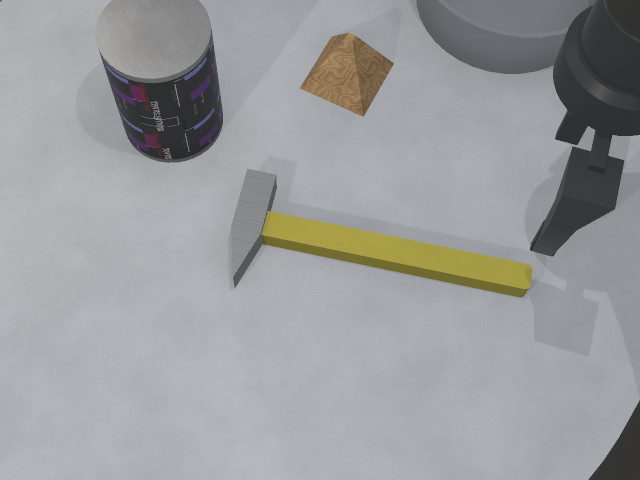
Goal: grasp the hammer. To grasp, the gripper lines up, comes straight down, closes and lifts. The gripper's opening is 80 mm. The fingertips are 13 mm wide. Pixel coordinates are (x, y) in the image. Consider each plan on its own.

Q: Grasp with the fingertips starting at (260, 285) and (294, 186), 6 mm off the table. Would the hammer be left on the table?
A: No

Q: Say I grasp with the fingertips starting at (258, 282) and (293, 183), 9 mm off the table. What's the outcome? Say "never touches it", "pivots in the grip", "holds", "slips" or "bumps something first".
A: holds

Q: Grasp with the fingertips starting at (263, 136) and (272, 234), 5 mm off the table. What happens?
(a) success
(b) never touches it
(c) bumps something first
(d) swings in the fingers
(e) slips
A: c

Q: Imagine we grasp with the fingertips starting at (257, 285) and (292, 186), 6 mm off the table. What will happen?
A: It's held firmly, and lifts cleanly.

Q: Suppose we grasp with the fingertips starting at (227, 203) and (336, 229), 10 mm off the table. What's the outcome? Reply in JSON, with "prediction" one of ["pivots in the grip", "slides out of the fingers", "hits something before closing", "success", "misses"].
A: {"prediction": "hits something before closing"}

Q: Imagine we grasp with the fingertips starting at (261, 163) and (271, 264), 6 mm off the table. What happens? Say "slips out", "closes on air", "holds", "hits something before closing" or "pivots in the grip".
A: holds
